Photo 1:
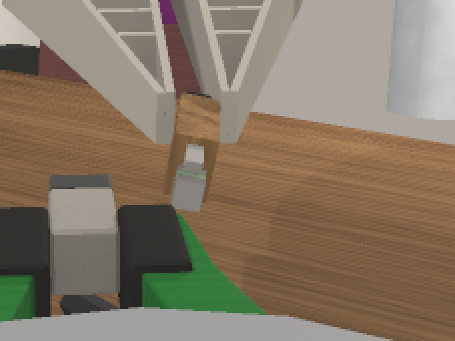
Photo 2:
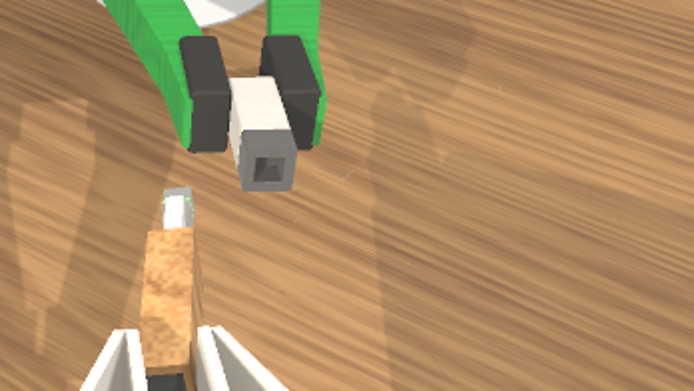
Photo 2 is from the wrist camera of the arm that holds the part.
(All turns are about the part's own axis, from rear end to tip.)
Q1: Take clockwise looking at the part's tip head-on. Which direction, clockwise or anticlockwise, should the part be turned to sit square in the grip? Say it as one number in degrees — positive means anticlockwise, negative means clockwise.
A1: 12

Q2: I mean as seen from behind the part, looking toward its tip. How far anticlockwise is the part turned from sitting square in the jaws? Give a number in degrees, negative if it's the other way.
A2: 12

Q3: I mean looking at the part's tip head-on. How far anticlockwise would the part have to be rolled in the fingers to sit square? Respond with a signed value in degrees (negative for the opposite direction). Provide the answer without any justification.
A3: 12
